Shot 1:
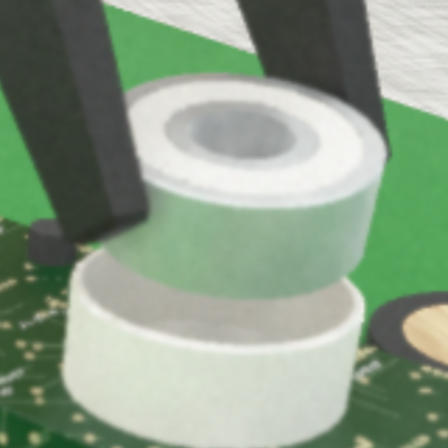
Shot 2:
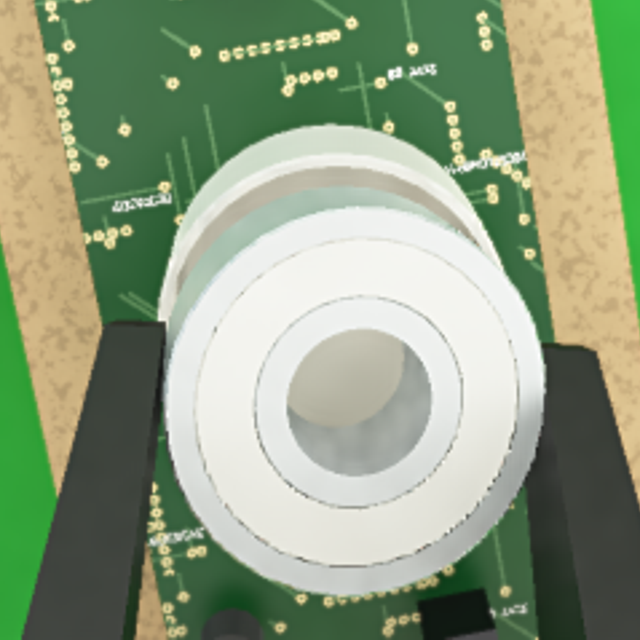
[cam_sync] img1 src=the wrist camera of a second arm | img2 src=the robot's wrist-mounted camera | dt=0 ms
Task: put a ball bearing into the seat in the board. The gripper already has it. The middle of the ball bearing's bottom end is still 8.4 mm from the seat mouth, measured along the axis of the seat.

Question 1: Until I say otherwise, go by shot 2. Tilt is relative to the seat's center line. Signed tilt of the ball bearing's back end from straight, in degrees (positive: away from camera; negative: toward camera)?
-6°
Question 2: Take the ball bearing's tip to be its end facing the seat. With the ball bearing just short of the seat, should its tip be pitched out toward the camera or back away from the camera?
Out toward the camera
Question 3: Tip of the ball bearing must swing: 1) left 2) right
2
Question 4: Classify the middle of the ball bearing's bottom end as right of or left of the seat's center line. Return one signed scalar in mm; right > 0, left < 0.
-0.1
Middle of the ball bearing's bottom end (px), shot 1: (225, 225)
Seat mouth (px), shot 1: (216, 287)
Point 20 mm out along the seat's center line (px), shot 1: (237, 137)
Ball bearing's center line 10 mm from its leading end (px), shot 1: (238, 155)
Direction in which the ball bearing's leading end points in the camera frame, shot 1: [-0.03, 0.77, 0.64]
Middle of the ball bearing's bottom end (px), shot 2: (338, 360)
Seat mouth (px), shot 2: (335, 328)
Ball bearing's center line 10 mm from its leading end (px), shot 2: (354, 392)
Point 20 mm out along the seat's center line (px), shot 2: (346, 413)
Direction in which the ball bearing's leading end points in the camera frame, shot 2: [-0.15, 0.00, 0.99]
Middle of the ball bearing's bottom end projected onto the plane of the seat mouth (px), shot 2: (334, 327)
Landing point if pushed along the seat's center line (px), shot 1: (217, 286)
